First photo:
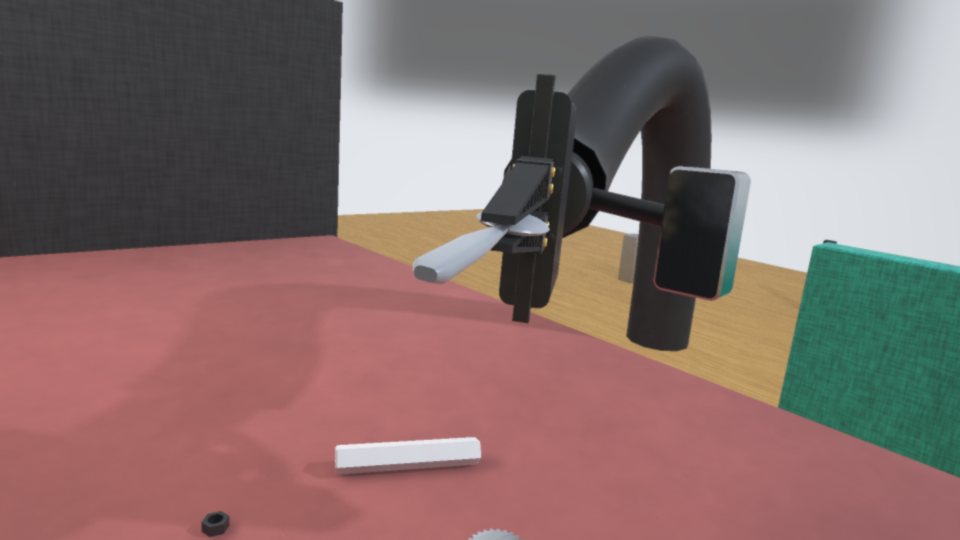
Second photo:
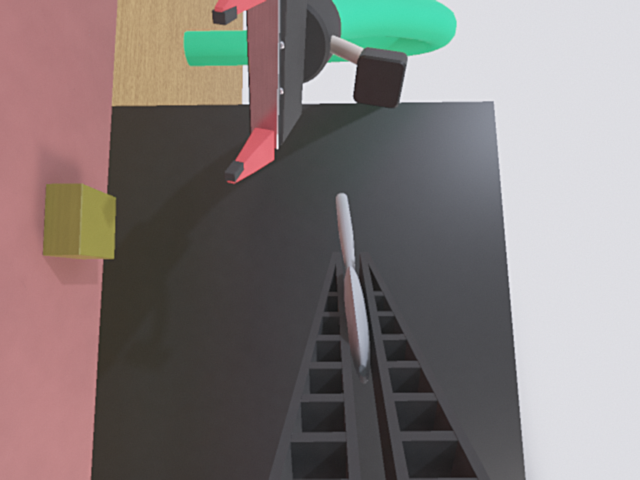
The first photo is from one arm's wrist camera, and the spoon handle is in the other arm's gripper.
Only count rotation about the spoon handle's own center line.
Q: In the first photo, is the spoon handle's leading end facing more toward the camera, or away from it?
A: Toward
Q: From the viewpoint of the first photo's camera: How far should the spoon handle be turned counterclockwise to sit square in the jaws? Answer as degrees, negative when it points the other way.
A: 7
